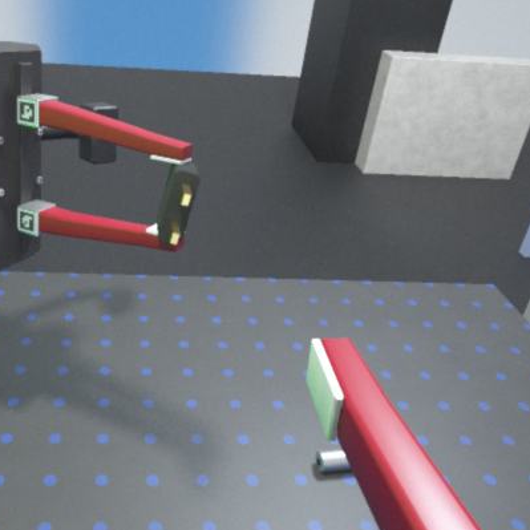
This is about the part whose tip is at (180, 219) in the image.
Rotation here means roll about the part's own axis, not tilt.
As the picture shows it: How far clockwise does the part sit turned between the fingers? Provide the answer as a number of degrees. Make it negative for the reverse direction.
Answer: 11.0
